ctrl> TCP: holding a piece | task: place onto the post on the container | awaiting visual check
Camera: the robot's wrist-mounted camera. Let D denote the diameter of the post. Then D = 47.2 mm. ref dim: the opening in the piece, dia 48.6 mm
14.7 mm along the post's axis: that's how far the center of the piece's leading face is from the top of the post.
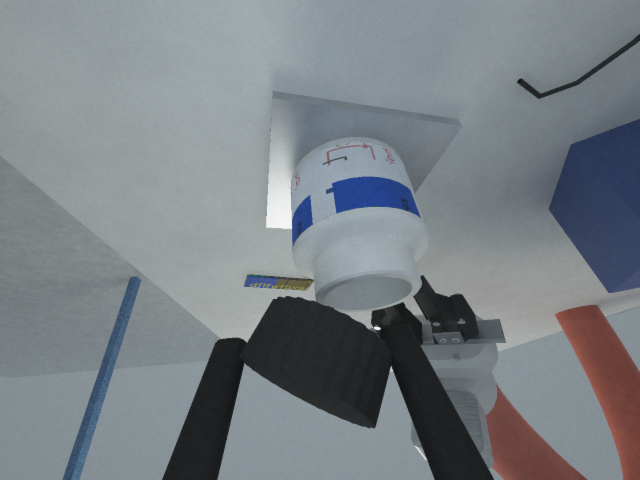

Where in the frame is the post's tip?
[368, 295]
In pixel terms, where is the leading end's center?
[327, 333]
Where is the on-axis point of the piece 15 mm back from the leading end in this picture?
[312, 369]
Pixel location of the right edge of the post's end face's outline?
[419, 289]
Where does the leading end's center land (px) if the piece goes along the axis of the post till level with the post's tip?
[324, 299]
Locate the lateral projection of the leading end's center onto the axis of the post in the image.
[374, 329]
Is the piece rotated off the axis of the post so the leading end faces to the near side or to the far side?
far side
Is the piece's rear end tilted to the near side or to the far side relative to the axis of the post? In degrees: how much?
10 degrees to the near side
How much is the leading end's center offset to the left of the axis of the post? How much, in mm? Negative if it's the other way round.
+19.5
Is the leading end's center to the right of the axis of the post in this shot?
no
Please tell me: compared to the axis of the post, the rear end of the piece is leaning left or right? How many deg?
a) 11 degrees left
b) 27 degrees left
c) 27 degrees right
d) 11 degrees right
b
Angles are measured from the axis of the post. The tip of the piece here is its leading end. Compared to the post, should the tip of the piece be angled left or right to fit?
Left.
